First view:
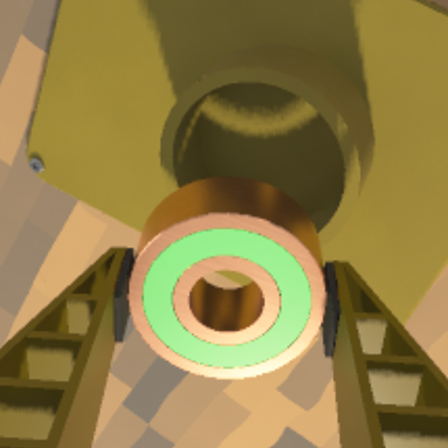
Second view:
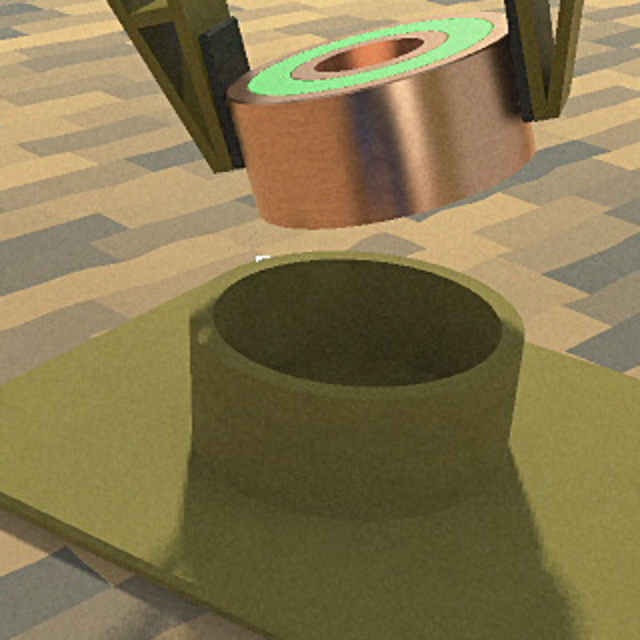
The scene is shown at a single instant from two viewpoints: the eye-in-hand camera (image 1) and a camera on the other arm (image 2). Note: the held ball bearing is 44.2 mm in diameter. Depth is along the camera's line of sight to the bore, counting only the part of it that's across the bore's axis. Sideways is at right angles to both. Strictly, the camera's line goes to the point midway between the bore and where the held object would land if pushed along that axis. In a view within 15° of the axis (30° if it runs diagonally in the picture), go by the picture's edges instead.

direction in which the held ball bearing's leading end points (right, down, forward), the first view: [0.06, -0.51, 0.86]
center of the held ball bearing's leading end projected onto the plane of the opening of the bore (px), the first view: (249, 228)
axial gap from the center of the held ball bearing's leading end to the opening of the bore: 16.8 mm
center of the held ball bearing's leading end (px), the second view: (394, 175)

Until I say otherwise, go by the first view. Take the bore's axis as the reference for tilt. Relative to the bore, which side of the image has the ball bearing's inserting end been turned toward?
Left

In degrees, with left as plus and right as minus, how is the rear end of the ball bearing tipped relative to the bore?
-15°
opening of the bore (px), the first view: (255, 170)

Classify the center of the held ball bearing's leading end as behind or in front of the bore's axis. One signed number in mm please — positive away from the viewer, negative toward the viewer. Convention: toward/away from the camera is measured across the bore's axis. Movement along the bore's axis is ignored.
14.9
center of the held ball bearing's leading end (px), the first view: (229, 259)
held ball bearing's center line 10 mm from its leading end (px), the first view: (227, 282)
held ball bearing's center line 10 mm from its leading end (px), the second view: (380, 110)
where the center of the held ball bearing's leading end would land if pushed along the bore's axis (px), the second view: (386, 276)
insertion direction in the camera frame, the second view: [-0.06, 0.80, 0.60]
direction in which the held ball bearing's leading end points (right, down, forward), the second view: [0.22, 0.82, 0.53]
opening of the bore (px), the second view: (358, 317)

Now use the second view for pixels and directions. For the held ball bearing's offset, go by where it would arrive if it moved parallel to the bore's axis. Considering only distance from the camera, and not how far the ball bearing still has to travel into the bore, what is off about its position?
It is too far from the camera
